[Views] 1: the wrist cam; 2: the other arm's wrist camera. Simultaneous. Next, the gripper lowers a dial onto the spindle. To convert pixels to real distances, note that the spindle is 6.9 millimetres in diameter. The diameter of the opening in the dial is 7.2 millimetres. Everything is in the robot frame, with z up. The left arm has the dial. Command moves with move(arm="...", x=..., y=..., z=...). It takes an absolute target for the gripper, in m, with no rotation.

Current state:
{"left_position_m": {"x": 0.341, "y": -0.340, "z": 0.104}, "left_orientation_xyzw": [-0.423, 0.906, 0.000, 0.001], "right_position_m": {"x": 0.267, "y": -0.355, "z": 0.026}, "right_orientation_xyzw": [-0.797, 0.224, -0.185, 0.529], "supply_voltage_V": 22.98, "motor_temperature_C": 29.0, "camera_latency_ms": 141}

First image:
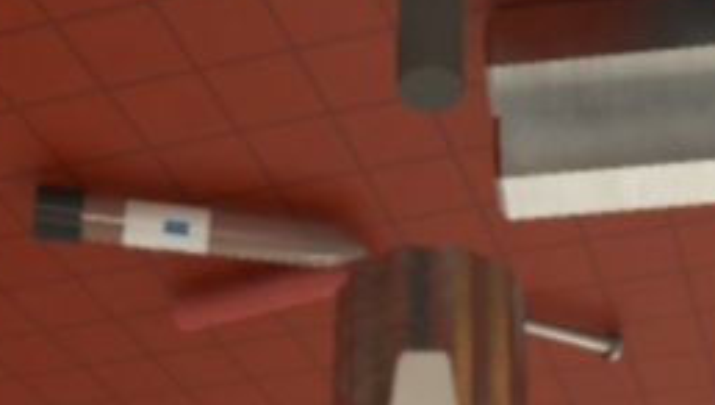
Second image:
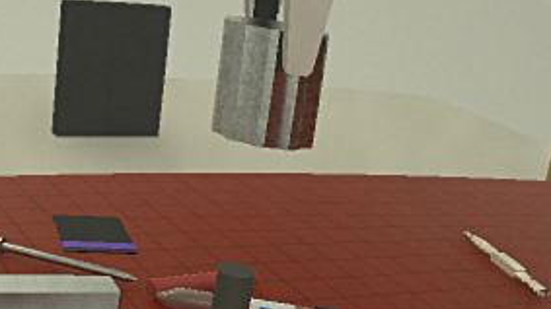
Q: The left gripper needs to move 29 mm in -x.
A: move(arm="left", x=0.312, y=-0.340, z=0.104)
